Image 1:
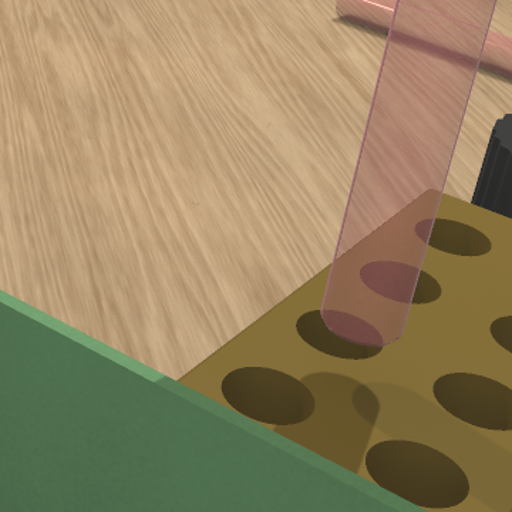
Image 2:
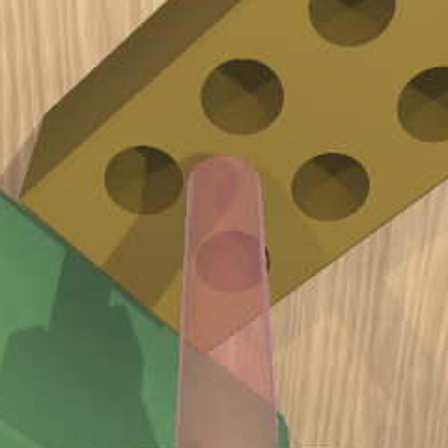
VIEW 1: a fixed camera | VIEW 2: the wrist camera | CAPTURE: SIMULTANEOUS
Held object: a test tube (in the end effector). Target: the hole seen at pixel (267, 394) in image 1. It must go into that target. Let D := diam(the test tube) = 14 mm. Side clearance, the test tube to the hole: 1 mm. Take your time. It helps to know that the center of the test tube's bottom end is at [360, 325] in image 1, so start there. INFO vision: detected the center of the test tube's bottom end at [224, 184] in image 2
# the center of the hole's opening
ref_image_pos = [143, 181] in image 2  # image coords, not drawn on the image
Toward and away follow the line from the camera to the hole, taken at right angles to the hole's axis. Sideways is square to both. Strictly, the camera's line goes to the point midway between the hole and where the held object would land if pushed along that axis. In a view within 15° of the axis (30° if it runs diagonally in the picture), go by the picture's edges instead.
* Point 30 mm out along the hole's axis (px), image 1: [302, 246]
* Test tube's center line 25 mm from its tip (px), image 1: [393, 200]
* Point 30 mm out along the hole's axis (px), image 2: [134, 262]
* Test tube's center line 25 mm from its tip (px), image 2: [224, 256]
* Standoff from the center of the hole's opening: 11 mm
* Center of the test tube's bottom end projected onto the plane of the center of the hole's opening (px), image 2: [223, 157]
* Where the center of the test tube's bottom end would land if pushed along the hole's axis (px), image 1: [346, 376]

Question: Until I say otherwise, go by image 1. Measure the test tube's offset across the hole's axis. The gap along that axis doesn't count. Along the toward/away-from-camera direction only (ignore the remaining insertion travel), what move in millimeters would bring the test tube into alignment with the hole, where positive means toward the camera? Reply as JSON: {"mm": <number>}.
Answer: {"mm": 12}

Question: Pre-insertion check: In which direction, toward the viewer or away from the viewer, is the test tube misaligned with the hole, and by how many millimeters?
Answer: Away from the viewer, 12 mm
